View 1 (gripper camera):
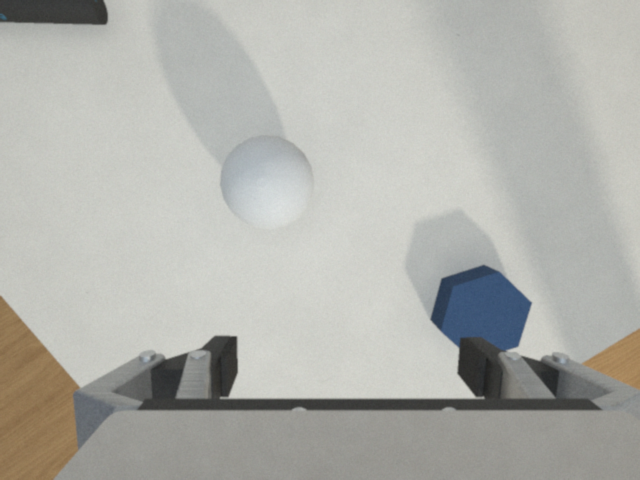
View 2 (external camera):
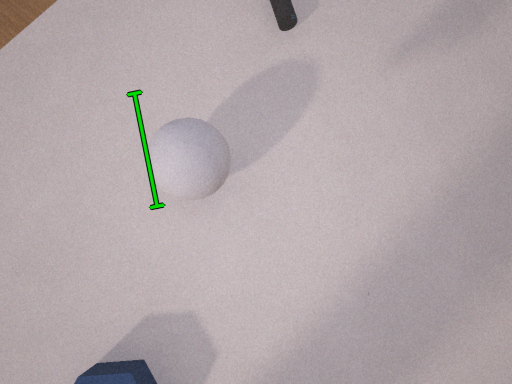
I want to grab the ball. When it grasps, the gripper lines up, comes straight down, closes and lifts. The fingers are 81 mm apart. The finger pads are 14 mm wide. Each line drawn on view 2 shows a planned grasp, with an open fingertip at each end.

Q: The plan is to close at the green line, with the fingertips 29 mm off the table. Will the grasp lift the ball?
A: No.
